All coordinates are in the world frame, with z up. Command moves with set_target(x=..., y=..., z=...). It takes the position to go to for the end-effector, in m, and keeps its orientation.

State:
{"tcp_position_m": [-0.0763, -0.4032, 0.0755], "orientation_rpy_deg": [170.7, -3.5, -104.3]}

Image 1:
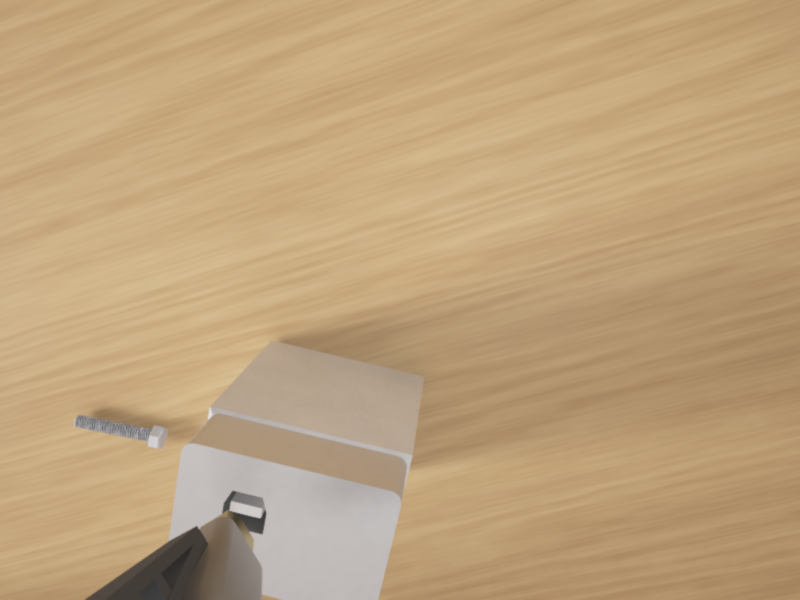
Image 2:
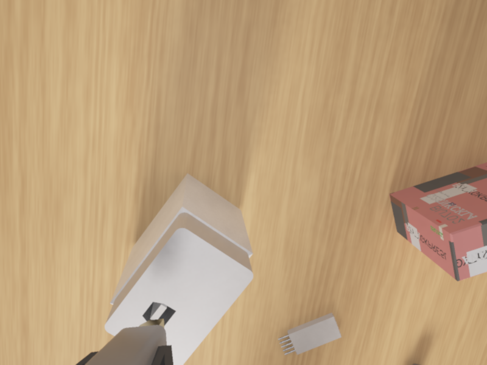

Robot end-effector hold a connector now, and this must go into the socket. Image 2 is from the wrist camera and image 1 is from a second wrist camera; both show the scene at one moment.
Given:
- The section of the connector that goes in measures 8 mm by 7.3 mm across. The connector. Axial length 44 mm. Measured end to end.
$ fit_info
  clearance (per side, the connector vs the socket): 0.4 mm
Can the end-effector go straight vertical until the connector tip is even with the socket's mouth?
set_target(x=-0.0763, y=-0.4032, z=0.0673)
